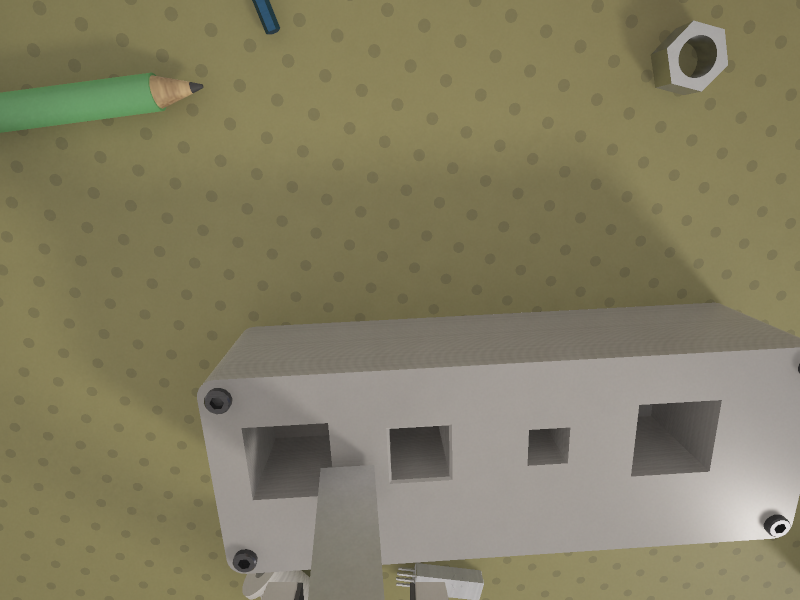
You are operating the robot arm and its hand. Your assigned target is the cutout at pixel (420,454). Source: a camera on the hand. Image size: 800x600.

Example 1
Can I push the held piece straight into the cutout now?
Not yet. Swing the held piece's tail end 3° left, pivoting on its tip. Turn it 2° counterclockwise, as seen from its tail end. Move the held piece 19.4 mm right and 8.5 mm to the near side. Then guide it straight in.
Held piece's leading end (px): (348, 488)
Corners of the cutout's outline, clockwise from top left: (388, 430), (449, 426), (450, 478), (391, 481)
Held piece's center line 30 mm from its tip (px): (347, 585)
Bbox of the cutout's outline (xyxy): [388, 426, 450, 481]
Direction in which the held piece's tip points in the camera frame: [-0.10, -0.29, 0.95]
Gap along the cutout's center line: 2.2 mm
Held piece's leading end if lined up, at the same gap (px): (420, 459)
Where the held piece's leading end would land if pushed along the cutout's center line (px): (348, 483)
